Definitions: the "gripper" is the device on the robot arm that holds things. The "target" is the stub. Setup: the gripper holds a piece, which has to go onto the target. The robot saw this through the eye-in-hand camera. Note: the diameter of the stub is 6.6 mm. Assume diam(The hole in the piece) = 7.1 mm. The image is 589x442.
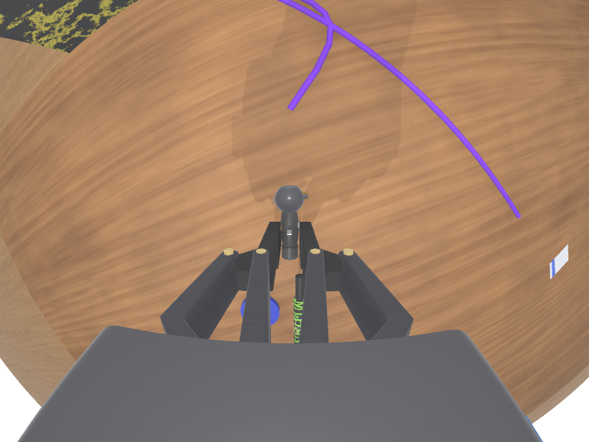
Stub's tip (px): [300, 275]
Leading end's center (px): [289, 256]
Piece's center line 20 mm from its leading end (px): [289, 227]
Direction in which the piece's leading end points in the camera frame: [0.01, 0.96, 0.30]
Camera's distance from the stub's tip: 18.5 cm
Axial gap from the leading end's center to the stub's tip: 16 mm
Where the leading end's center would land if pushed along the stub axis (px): [290, 278]
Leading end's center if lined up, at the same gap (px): [300, 254]
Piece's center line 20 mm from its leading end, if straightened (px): [289, 227]
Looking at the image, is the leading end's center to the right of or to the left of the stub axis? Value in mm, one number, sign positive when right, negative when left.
-7
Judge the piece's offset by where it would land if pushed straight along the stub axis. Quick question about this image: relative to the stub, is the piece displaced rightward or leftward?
It's displaced leftward.
